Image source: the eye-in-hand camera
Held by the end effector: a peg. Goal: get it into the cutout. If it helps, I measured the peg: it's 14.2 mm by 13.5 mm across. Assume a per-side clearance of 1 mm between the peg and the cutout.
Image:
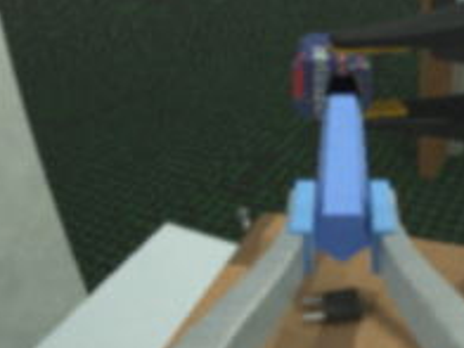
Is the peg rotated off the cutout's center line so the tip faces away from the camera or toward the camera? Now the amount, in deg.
0 degrees
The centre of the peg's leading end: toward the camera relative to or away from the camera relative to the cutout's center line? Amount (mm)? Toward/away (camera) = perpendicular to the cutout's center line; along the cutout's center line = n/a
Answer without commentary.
toward, 5 mm
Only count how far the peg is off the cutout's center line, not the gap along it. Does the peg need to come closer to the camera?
No.
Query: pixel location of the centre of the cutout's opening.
(342, 90)
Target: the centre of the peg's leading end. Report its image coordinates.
(342, 111)
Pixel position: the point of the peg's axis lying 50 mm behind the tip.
(342, 167)
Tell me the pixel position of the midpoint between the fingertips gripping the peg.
(342, 201)
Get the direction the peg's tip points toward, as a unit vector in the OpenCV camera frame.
[0.00, -0.37, 0.93]
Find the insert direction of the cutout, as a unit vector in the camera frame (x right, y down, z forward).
[0.00, -0.36, 0.93]
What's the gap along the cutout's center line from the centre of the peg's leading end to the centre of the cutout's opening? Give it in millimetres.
Can't tell exactly from this far: probably 37 to 65 mm. A closer look would settle it.
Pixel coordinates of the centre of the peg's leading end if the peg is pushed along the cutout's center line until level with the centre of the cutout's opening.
(342, 79)
